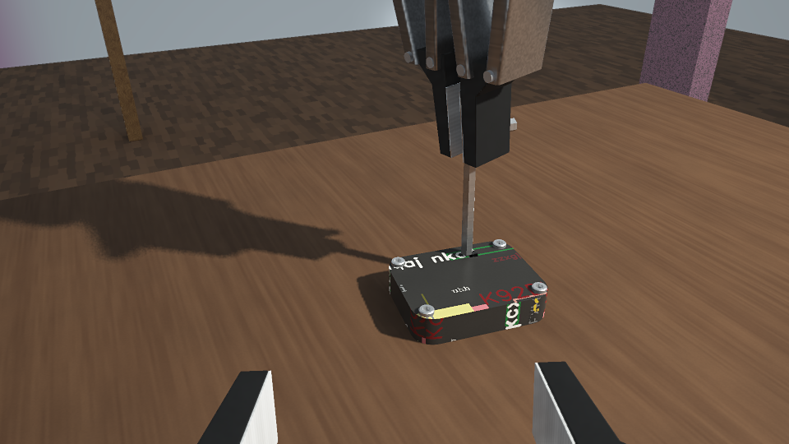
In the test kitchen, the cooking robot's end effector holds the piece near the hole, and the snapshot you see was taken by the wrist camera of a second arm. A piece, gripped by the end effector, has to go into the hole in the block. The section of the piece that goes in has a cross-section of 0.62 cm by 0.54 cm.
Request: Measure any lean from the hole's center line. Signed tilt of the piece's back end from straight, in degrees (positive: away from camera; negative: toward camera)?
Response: +2°
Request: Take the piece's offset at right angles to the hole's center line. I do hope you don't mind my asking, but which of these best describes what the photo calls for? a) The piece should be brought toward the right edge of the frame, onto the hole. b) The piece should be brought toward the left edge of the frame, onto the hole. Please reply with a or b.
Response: a
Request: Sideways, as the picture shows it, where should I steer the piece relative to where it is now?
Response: Further right
